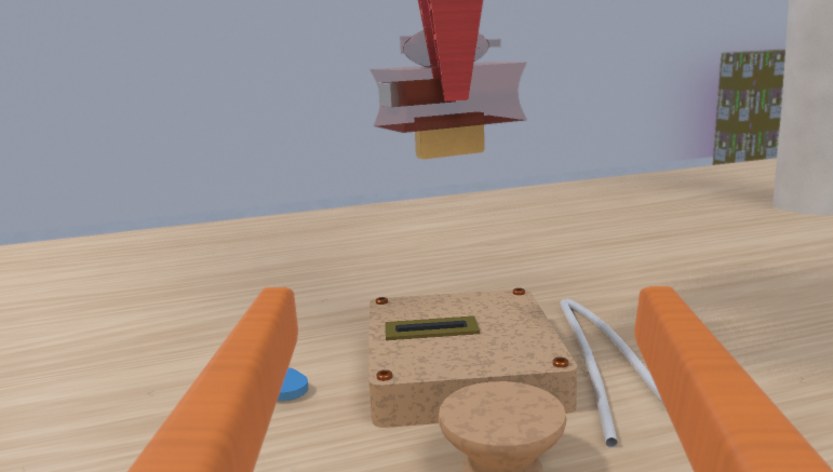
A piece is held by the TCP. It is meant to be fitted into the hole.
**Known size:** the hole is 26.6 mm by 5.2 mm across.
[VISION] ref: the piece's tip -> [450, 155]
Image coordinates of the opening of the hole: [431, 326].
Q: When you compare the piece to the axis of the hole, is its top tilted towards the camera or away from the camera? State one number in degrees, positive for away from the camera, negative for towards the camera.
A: 0

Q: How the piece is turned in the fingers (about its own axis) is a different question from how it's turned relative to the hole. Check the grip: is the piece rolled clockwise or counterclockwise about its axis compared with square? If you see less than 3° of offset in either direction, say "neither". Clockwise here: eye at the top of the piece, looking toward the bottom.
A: counterclockwise

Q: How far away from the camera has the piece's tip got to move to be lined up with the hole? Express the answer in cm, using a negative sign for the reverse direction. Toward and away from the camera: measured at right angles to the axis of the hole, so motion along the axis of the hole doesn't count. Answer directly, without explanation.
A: -0.12

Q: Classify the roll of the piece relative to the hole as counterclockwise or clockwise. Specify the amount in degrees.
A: counterclockwise, 21°

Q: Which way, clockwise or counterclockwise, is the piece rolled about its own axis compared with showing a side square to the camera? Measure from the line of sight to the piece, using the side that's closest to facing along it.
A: counterclockwise

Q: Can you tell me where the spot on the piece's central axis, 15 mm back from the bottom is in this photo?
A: [449, 114]

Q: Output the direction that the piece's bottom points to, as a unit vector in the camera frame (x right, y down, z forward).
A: [0.05, 0.96, 0.29]

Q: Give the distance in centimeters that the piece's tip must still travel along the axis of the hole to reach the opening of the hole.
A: 6.79 cm

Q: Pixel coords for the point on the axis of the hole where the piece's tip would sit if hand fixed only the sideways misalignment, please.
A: [423, 156]

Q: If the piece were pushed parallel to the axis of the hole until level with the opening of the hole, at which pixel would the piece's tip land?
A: [456, 323]
